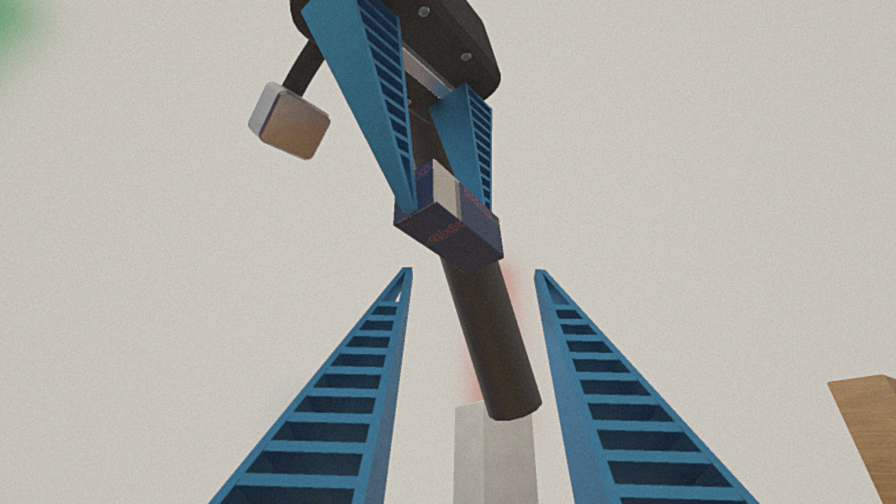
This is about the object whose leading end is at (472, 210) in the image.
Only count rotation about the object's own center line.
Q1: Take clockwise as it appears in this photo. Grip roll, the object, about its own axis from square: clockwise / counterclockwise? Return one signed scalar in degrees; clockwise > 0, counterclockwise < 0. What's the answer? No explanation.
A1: 17
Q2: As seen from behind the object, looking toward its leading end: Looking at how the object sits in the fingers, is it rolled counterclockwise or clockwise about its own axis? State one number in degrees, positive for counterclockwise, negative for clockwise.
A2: 17
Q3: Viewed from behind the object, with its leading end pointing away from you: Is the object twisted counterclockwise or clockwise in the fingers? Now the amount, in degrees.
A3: 17 degrees counterclockwise
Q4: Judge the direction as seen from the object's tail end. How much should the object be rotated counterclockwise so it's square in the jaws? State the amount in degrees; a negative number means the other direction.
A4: -17
